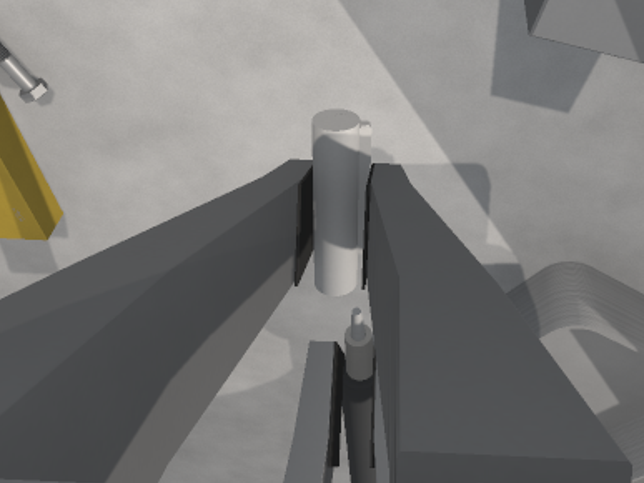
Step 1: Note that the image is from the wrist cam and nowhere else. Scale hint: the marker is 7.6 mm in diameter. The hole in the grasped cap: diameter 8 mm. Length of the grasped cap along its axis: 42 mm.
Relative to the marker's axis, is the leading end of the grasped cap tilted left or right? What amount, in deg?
4° left

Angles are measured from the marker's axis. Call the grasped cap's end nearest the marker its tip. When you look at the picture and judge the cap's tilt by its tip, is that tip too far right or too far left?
The tip is too far left.

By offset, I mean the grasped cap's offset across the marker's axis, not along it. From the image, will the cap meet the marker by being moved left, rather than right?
No

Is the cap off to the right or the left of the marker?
It's off to the left.

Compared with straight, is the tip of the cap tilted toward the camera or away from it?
The tip is tilted 8° toward the camera.

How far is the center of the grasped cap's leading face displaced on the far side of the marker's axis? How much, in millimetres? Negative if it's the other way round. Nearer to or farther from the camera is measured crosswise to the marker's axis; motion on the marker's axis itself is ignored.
0
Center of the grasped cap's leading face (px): [335, 282]
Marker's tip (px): [356, 311]
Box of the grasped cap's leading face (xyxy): [314, 268, 357, 297]
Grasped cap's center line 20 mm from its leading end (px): [335, 210]
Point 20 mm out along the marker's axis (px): [351, 253]
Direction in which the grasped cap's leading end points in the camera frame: [-0.04, 0.91, 0.42]
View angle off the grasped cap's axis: 49°
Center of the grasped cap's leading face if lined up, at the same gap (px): [353, 278]
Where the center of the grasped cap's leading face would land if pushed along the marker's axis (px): [339, 314]
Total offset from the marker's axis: 4 mm
